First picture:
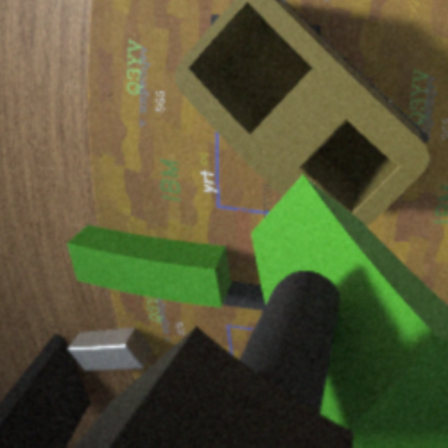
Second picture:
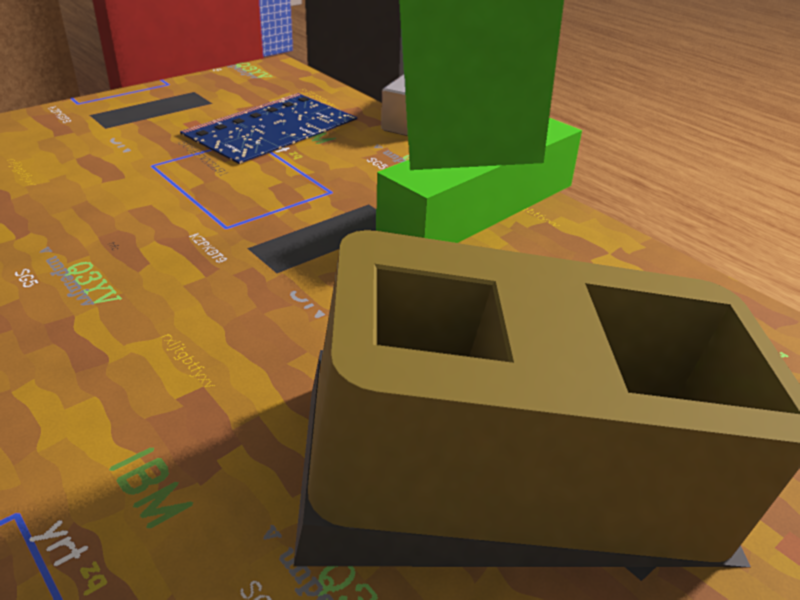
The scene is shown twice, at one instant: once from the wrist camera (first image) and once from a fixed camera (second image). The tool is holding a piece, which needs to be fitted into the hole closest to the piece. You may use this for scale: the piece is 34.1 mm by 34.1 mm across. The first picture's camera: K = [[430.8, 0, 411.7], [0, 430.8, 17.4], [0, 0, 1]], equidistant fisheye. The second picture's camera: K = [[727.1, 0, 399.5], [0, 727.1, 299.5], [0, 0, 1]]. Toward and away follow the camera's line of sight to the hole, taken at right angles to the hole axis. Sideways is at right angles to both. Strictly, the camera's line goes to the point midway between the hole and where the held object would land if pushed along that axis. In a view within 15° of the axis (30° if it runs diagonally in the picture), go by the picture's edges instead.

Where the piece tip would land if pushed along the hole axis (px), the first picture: (322, 195)
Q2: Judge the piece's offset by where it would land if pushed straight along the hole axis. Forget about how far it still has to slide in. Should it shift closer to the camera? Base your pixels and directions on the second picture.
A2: Yes
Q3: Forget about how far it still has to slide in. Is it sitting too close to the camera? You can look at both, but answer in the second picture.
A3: No
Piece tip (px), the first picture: (307, 227)
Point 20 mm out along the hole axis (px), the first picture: (345, 177)
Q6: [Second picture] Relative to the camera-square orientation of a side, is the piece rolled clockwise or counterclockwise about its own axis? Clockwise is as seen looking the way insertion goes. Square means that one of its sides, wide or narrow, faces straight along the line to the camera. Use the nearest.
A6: Counterclockwise
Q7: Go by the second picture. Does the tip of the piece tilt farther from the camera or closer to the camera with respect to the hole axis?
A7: Farther
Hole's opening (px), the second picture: (439, 310)
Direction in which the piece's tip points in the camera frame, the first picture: [-0.40, 0.11, 0.91]
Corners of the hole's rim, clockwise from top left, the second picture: (377, 265), (493, 282), (510, 359), (376, 342)
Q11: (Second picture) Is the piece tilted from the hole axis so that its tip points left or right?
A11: Right
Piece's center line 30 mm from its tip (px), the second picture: (473, 22)
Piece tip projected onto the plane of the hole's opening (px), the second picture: (434, 268)
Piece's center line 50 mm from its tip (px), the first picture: (336, 278)
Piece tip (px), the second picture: (471, 124)
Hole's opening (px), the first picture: (349, 167)
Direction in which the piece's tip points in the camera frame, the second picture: [0.06, 0.62, 0.78]
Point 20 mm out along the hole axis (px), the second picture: (455, 251)
